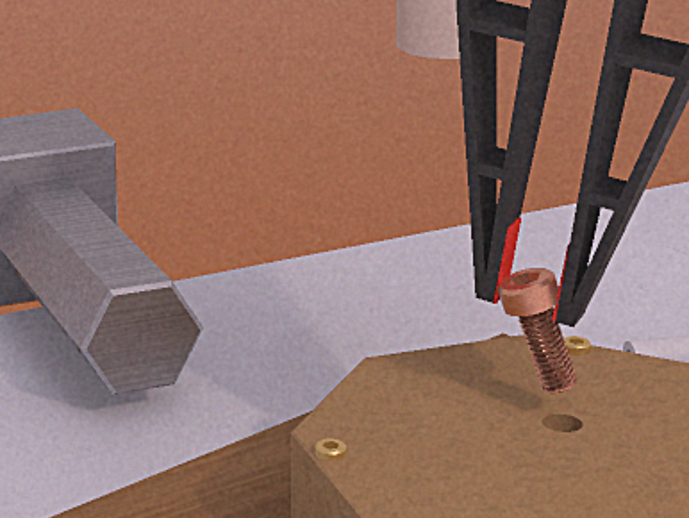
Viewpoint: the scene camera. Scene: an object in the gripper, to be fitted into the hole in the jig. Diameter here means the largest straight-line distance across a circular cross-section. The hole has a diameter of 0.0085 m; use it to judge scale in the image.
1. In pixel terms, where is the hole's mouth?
(562, 423)
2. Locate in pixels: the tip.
(559, 385)
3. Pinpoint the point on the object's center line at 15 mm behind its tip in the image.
(539, 323)
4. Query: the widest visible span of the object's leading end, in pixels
36
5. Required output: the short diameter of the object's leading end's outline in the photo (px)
15
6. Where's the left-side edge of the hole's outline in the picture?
(541, 421)
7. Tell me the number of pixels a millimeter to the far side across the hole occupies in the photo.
2.1
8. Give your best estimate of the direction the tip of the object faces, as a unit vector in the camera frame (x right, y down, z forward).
[0.35, 0.92, 0.19]
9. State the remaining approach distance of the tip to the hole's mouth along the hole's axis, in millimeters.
7.7 mm
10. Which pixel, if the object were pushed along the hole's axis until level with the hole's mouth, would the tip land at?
(558, 417)
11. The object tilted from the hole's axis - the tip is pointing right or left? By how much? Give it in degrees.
18 degrees right
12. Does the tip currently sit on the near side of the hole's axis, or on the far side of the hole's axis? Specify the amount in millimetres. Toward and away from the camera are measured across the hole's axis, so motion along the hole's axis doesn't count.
2.5 mm to the far side
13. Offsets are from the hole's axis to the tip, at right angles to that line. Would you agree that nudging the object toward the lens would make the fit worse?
No
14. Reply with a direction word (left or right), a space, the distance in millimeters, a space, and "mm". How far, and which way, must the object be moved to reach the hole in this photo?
right 0.8 mm
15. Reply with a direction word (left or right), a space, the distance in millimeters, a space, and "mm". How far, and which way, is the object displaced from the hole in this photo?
left 0.8 mm
